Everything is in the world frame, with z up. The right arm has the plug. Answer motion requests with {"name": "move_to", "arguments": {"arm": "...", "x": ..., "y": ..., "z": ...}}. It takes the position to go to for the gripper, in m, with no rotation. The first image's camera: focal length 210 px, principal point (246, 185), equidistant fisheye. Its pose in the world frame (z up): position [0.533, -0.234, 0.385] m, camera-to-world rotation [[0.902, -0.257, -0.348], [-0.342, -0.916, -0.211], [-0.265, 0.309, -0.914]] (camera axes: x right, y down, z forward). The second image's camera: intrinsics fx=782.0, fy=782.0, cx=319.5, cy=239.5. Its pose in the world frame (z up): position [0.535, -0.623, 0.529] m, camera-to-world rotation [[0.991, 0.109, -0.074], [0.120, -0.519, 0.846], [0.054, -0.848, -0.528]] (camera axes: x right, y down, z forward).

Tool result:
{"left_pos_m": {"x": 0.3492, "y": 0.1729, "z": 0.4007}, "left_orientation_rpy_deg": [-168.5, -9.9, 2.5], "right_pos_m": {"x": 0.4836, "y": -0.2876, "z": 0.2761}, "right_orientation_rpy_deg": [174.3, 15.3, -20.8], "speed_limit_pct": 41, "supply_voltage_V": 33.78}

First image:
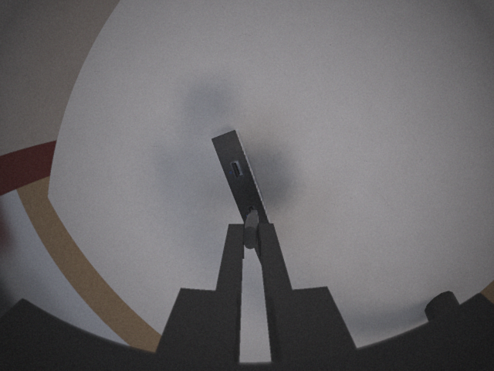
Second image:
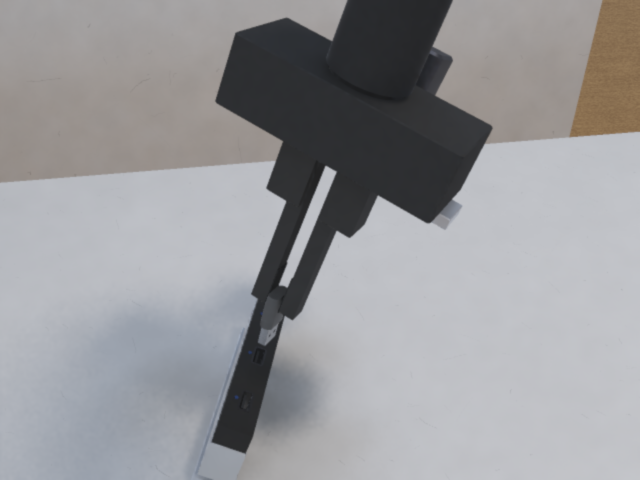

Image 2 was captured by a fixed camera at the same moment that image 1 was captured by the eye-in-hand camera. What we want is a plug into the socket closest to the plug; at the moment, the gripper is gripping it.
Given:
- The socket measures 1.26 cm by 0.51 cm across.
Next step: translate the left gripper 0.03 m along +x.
{"name": "move_to", "arguments": {"arm": "left", "x": 0.3792, "y": 0.1729, "z": 0.4007}}

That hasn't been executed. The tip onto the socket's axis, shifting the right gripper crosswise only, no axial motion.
{"name": "move_to", "arguments": {"arm": "right", "x": 0.4832, "y": -0.2889, "z": 0.2762}}
